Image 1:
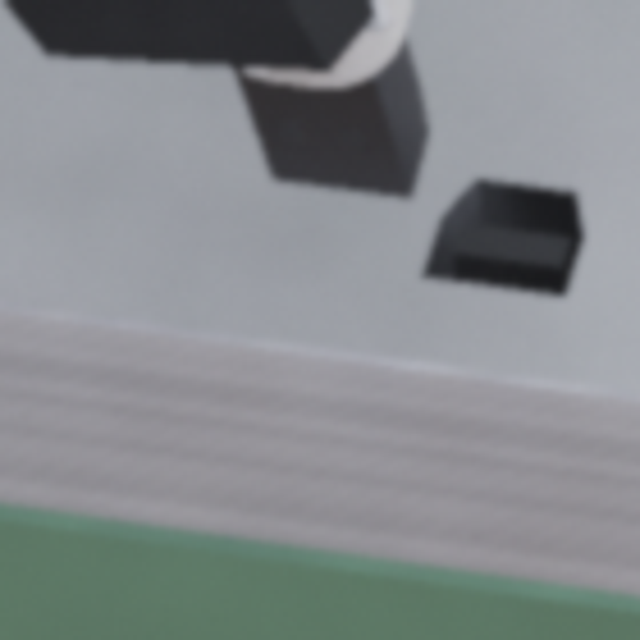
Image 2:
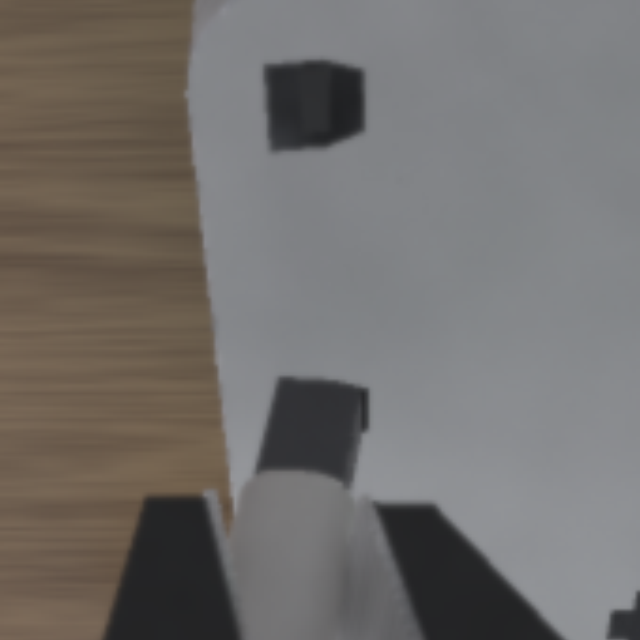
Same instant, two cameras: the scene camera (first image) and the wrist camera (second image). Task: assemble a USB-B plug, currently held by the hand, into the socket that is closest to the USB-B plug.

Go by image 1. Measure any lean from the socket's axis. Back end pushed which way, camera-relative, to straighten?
Away from the camera.

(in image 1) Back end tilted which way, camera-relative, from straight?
Toward the camera.

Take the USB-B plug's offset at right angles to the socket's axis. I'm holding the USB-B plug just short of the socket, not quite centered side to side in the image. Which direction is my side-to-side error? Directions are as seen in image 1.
Leftward.

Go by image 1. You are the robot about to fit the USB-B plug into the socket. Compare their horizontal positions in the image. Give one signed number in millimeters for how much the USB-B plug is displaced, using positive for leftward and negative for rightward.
+7.3 mm

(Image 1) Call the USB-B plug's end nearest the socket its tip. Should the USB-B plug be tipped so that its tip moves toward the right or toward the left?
Its tip should move toward the left.

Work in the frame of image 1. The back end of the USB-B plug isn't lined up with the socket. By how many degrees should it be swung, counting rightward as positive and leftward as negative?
+4°

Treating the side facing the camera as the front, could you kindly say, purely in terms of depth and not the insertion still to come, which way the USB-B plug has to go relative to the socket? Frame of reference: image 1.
Toward the front
